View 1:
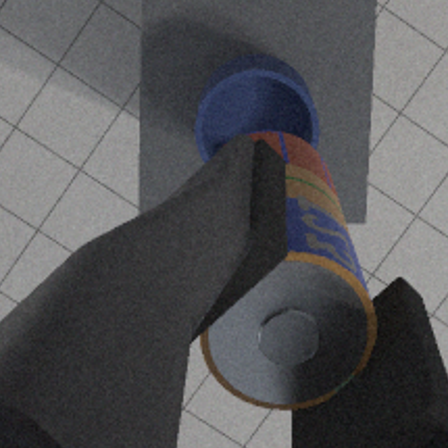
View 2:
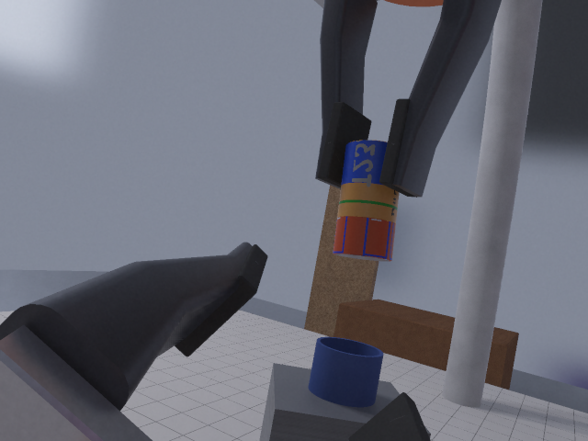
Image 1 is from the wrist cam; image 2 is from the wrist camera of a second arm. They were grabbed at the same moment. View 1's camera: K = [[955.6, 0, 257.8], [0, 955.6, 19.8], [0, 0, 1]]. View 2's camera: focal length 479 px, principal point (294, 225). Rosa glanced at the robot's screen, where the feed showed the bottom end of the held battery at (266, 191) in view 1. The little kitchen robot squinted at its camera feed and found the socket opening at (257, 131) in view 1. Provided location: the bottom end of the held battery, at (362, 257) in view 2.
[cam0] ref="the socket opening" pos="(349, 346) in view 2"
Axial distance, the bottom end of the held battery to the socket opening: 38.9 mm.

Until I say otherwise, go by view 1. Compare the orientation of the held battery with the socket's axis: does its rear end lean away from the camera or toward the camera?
Away

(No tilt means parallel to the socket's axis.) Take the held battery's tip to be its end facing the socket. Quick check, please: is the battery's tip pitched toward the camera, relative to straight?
Yes

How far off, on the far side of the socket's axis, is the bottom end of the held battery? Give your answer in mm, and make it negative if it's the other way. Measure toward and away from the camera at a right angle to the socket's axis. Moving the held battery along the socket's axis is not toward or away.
2

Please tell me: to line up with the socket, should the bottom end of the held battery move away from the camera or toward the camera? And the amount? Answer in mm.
Toward, 2 mm

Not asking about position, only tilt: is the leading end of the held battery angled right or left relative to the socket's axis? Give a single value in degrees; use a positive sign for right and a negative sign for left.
-2

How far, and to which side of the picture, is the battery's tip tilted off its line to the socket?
2° to the left

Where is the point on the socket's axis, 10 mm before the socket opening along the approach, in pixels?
(258, 142)

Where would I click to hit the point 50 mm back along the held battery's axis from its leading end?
(288, 334)

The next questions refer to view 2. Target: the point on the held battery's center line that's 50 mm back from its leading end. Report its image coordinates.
(374, 148)

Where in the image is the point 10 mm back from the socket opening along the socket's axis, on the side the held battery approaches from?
(353, 323)

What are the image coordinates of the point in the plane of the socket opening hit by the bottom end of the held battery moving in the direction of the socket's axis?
(346, 344)

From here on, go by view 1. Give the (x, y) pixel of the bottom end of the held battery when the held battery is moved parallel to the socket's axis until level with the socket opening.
(261, 139)

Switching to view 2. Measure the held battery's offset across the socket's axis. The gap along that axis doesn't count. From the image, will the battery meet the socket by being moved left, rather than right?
No

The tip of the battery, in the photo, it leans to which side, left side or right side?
right

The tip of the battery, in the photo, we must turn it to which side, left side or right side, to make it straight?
left

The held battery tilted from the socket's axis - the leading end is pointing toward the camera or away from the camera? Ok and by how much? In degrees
Toward, 5°

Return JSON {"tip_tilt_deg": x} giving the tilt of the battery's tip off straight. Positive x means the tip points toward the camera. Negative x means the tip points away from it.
{"tip_tilt_deg": 5}
